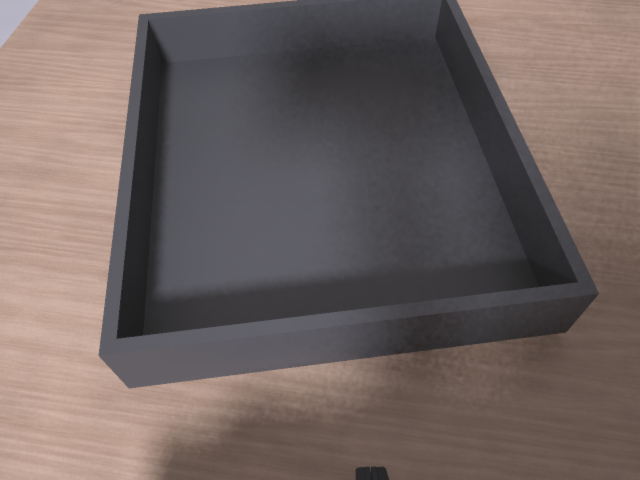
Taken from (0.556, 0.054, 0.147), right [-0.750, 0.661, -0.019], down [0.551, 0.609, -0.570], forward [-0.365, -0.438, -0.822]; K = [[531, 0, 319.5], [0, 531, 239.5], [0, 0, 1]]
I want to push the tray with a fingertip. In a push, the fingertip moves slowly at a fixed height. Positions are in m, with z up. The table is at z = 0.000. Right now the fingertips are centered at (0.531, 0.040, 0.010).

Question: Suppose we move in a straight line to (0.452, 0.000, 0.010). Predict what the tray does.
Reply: It slides, and turns counterclockwise by about 20° (seen from above).
